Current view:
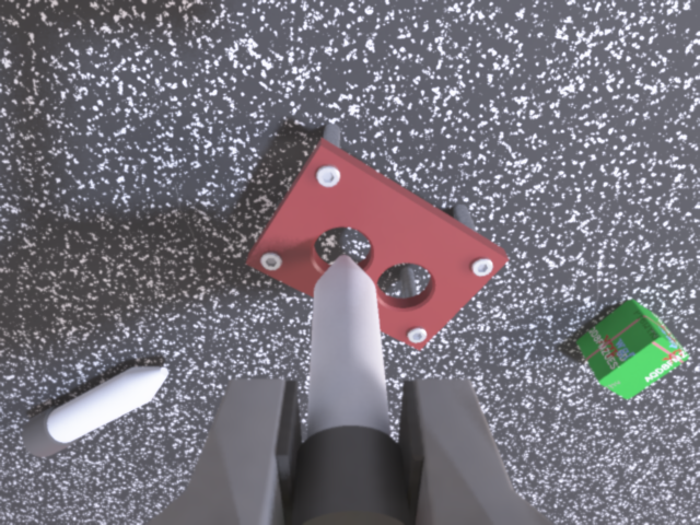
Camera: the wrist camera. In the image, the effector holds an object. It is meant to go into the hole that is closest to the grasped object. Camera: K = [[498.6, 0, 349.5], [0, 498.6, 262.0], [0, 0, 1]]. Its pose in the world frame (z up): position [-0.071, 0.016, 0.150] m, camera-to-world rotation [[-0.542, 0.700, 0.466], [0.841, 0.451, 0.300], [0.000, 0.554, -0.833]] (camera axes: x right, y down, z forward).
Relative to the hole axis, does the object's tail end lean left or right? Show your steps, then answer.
Tip at (344, 260)
50 mm back along its center line: (348, 414)
If it were straight, that would be at (341, 407)
The difference has a component of 7.0 px right
At about 5.31 px/mm, that's 7.0 / 5.31 = 1.3 mm
Its tail end leans asin(1.3 / 50) = 1° that way, so its tip points left
So: right
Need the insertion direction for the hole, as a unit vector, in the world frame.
[0.00, 0.00, -1.00]
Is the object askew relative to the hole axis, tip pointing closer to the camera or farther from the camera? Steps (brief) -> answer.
Tip at (344, 260)
50 mm back along its center line: (348, 414)
If it were straight, that would be at (341, 407)
The difference has a component of 6.4 px farther from the camera
At about 3.54 px/mm, that's 6.4 / 3.54 = 1.8 mm
Its tail end leans asin(1.8 / 50) = 2° that way, so its tip points closer to the camera
So: closer
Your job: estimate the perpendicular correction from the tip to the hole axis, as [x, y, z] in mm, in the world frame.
[0.9, -0.1, 0.0]
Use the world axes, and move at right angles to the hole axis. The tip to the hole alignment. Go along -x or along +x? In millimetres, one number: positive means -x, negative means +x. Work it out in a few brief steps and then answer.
Move right ≈ -0.6 mm, along [-0.52, 0.85, 0.00]
Move farther from the camera ≈ 0.7 mm, along [0.85, 0.52, 0.00]
x: -0.6 × -0.52 + 0.7 × 0.85 = 0.9 mm
So: -0.9
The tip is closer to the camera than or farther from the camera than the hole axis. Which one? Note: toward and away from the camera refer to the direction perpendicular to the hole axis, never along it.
closer
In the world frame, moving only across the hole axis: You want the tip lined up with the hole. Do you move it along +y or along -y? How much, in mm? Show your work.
Move right ≈ -0.6 mm, along [-0.52, 0.85, 0.00]
Move farther from the camera ≈ 0.7 mm, along [0.85, 0.52, 0.00]
y: -0.6 × 0.85 + 0.7 × 0.52 = -0.1 mm
So: -y, 0.1 mm
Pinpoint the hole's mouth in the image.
(342, 254)
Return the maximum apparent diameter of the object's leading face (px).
14 px
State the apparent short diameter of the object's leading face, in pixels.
11 px
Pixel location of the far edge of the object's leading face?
(343, 266)
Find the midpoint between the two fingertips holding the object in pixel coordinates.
(349, 424)
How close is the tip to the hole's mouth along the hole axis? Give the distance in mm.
4.4 mm
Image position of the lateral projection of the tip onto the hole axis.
(341, 262)
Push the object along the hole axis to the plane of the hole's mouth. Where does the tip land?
(344, 252)
